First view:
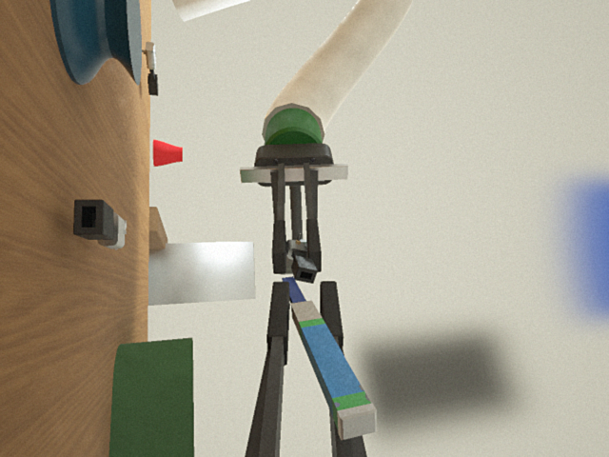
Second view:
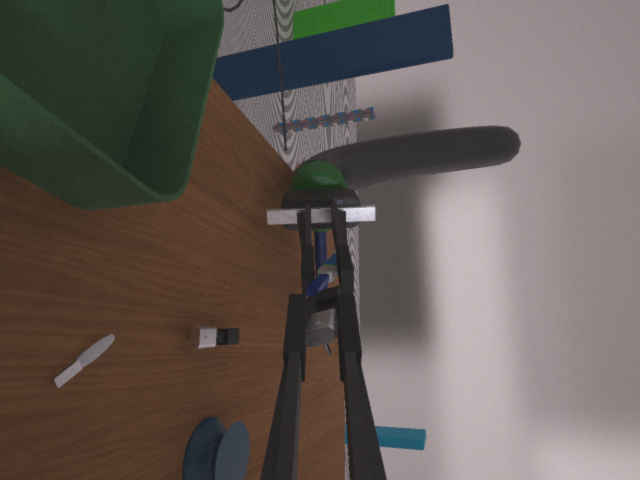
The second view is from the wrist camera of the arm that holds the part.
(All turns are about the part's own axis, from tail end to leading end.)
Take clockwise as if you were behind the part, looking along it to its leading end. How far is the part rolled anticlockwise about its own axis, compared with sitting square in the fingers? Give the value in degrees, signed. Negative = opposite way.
18
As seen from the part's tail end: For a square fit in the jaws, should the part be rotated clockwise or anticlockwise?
Clockwise
